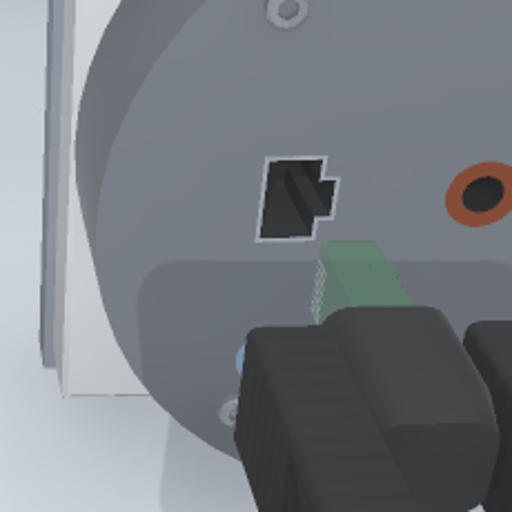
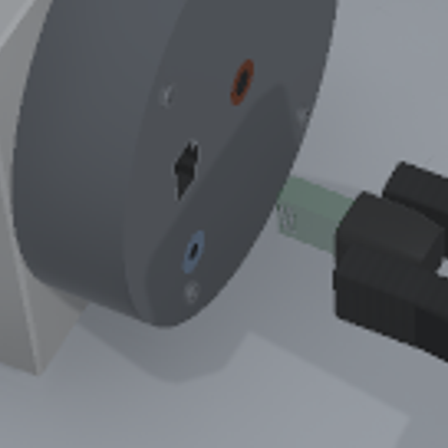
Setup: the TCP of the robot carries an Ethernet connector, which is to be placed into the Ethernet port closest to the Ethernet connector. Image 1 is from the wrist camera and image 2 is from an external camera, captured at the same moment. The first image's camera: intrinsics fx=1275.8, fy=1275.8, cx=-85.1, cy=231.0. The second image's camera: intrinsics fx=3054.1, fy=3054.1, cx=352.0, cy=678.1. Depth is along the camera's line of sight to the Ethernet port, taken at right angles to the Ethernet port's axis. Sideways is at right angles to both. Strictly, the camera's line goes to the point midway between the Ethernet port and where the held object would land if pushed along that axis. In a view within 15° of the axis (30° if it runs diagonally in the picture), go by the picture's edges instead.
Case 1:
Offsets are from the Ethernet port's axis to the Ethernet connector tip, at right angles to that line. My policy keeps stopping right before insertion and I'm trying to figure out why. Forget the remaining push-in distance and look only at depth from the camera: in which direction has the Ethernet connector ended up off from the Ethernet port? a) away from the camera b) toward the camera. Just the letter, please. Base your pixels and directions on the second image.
b

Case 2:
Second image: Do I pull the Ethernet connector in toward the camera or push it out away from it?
Push it out away from the camera, 1 mm.

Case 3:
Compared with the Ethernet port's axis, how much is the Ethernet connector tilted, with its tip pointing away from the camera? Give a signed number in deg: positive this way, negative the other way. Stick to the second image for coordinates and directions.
1

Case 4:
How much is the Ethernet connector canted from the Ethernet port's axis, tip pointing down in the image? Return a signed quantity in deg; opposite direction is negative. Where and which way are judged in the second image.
-2

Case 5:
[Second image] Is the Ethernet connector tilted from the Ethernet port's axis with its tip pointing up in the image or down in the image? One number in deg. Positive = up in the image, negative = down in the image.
2
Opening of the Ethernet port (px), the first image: (290, 199)
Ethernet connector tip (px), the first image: (341, 281)
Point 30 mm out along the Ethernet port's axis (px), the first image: (355, 322)
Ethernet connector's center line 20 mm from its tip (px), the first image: (389, 382)
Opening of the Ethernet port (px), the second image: (184, 171)
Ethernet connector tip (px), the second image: (284, 203)
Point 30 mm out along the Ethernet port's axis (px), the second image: (312, 218)
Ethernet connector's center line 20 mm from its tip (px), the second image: (370, 238)
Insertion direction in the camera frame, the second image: [-0.90, -0.37, 0.24]
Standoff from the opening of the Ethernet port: 24 mm
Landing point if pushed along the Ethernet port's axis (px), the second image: (183, 166)
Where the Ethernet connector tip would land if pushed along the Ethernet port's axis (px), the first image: (291, 188)

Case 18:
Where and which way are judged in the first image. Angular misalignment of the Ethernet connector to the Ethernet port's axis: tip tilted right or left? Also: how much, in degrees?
2° right
